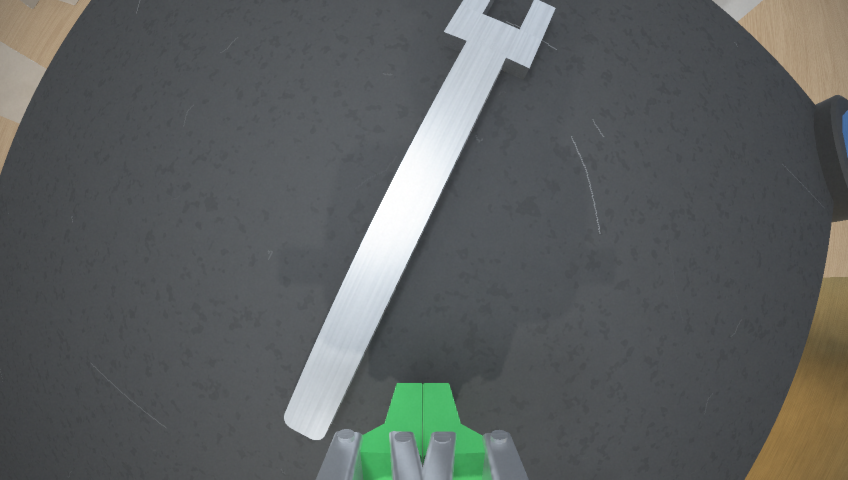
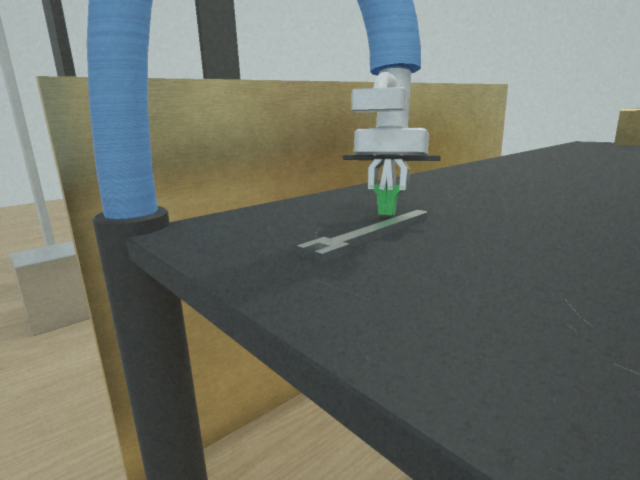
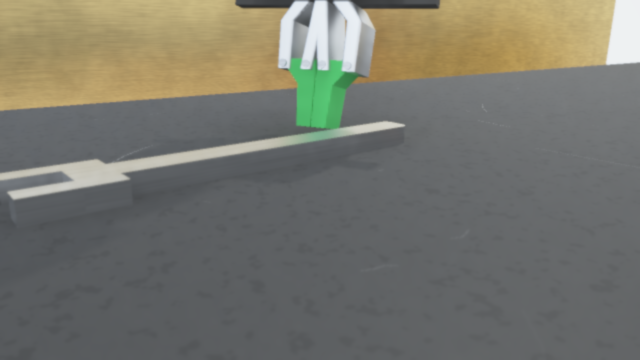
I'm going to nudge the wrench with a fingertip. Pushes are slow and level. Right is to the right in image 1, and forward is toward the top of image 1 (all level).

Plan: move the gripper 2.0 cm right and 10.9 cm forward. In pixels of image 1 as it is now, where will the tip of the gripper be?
(477, 110)

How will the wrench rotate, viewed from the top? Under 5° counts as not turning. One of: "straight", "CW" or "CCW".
straight
